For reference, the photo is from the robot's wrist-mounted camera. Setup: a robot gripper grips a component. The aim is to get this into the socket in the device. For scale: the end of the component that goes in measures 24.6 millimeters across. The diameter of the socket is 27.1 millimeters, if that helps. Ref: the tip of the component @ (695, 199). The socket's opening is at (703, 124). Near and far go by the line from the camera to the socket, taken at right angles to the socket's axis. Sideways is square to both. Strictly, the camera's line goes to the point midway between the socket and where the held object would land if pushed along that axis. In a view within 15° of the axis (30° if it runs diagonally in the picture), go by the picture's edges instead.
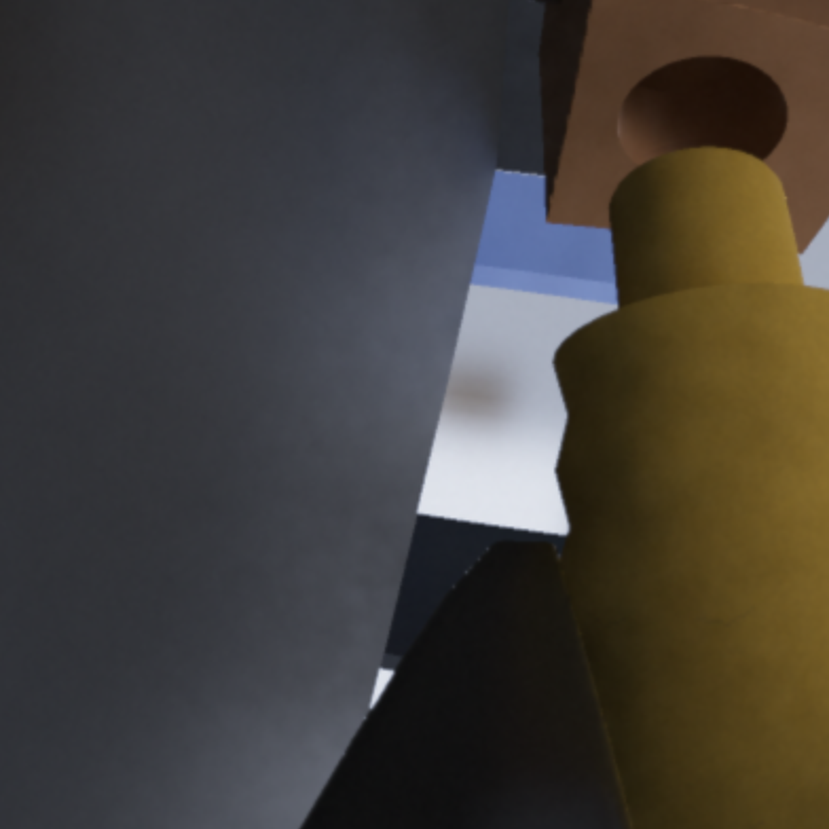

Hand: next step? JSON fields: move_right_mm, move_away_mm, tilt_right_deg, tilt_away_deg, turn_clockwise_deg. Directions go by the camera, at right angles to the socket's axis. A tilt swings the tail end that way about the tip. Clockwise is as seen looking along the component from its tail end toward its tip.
{"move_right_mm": 3.6, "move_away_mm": 2.1, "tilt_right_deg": 0, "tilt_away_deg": -7, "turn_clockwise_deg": 0}
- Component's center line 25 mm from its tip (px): (720, 373)
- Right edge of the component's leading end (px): (777, 186)
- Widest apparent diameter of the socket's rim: 171 px
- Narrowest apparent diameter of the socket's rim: 125 px
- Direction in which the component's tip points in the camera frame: [0.04, -0.95, 0.30]
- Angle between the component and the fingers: 56°
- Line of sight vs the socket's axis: 45°
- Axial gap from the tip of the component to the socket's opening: 16.1 mm
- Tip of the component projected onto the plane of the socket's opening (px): (678, 119)
